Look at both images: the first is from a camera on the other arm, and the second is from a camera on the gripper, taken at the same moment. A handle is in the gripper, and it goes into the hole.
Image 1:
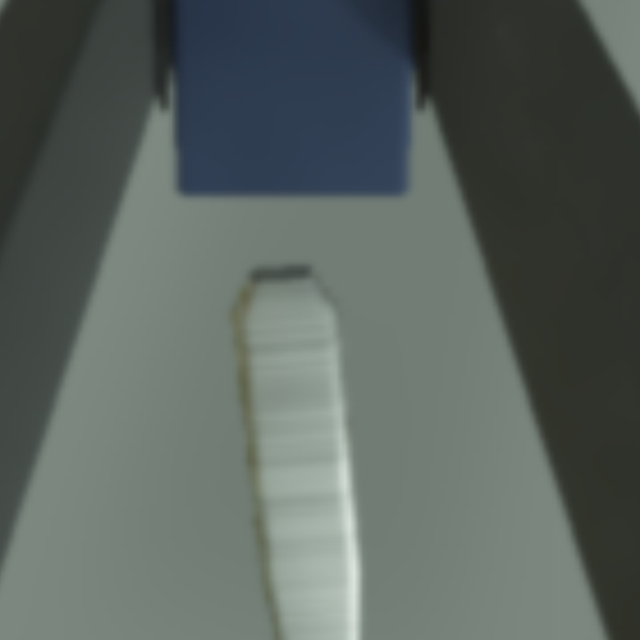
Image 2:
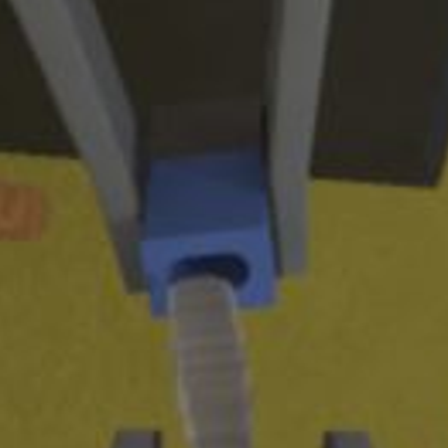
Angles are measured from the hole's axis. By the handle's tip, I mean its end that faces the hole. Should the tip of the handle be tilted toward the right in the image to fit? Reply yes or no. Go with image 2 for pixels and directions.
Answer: yes
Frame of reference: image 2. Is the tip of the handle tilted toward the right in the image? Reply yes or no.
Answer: no
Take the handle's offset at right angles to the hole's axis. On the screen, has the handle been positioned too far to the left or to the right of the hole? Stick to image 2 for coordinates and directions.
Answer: It has been positioned too far to the left.
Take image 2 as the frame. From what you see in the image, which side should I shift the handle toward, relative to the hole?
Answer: The right
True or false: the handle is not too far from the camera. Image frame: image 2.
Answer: True
